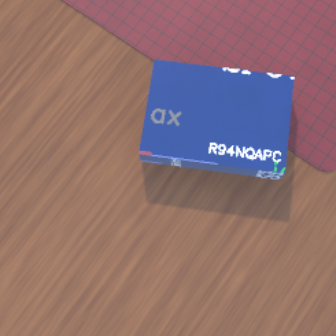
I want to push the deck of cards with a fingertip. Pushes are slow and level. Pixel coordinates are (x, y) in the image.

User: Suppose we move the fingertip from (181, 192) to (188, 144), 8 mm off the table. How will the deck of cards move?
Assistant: It slides, and turns clockwise by about 10° (seen from above).
